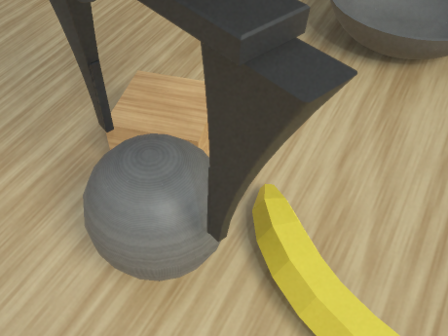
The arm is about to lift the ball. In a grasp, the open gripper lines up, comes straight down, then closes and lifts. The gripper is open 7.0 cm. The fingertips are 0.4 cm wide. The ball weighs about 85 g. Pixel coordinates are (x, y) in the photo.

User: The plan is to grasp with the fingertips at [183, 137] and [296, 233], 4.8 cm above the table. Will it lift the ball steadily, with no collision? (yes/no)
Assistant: no
